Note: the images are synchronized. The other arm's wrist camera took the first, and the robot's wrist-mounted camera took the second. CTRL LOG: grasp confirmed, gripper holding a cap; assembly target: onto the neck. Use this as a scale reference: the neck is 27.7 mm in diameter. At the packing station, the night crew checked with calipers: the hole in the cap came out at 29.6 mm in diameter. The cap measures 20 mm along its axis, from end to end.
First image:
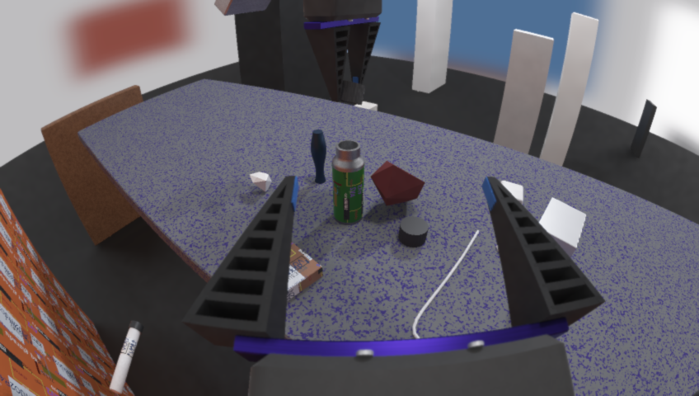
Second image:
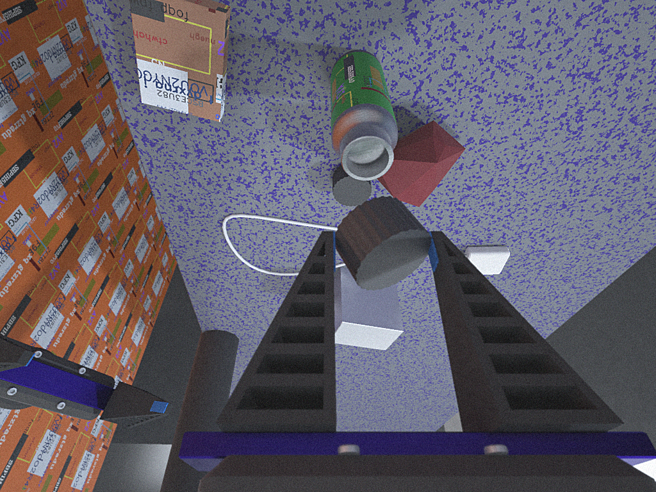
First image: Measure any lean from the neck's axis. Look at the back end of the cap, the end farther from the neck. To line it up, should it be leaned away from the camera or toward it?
Toward it
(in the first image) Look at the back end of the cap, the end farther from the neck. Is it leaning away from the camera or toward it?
Away
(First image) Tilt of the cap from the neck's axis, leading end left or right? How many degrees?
12° left
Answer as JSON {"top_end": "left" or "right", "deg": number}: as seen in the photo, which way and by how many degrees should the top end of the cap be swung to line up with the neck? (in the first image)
{"top_end": "left", "deg": 12}
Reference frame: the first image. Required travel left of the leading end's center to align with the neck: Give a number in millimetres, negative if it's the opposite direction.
-3
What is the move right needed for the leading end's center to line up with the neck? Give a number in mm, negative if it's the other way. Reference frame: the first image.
3
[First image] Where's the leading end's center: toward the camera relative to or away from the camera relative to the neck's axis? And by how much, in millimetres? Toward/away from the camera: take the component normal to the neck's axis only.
2 mm toward
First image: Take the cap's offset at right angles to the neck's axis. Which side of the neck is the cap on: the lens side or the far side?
the lens side
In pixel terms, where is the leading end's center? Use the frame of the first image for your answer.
(345, 101)
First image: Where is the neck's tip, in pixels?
(348, 145)
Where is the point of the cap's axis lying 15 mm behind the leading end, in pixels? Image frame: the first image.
(348, 87)
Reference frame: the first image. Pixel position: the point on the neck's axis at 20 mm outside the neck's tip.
(348, 128)
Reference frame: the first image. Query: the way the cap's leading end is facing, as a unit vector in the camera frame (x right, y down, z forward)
[-0.21, 0.95, 0.23]
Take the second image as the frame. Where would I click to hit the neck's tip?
(367, 160)
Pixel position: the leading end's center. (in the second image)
(370, 228)
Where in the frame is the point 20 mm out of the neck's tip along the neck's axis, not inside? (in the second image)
(370, 183)
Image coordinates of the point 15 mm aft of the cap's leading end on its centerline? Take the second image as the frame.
(388, 252)
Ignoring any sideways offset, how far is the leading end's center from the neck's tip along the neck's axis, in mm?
52 mm
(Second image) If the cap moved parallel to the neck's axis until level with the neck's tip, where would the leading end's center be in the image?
(362, 158)
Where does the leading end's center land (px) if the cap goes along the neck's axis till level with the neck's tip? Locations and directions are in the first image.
(345, 145)
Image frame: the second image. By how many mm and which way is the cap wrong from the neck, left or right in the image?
3 mm left
